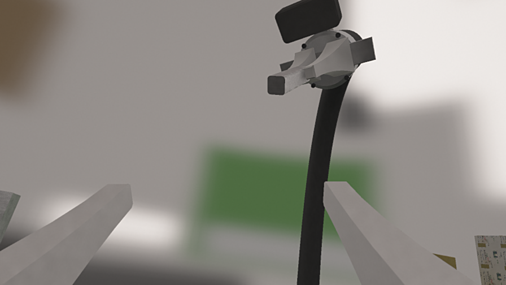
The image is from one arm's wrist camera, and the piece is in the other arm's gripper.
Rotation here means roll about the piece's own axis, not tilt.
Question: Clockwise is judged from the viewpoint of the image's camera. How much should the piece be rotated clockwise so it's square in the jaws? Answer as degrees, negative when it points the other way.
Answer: -16
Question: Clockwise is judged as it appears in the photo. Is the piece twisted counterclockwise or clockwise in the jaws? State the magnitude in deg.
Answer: Clockwise, 16°
